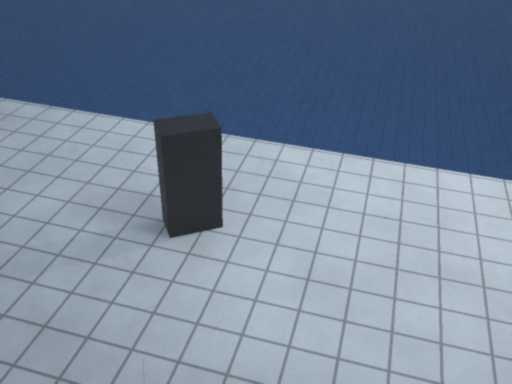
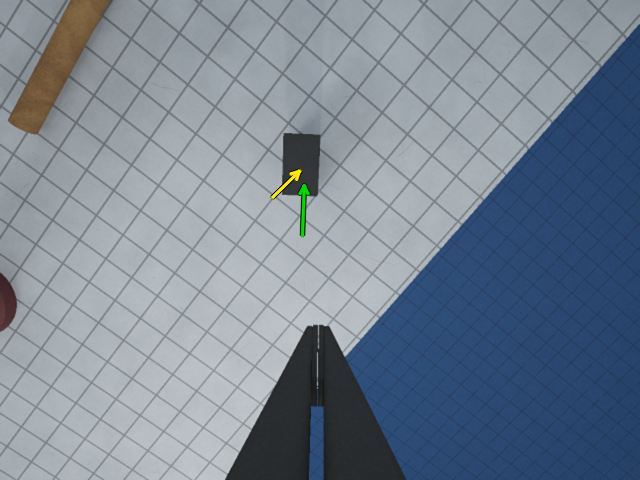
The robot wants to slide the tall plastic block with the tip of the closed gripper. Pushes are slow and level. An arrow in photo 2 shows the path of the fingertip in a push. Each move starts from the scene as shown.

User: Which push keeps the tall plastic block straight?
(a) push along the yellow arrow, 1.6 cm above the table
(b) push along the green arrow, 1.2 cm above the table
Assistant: (b)
